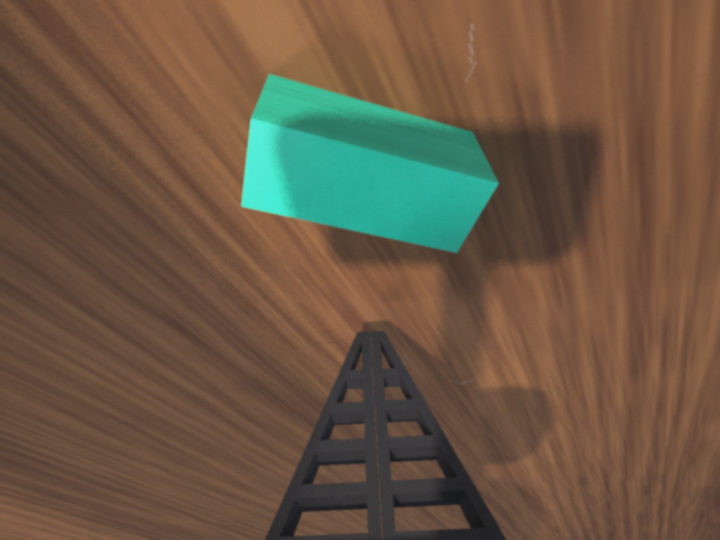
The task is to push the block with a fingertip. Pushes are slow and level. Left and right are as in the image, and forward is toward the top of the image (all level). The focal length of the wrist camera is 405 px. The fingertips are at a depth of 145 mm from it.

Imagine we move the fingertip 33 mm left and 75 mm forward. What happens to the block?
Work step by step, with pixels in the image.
The push goes from [370, 334] to [232, 138].
In the image, it goes mostly up.
The center of mass is at [366, 166].
The push's line passes left of the center of mass.
Pushing up, left of the center of mass, turns it clockwise.
Answer: It slides, and turns clockwise by about 25° (seen from above).
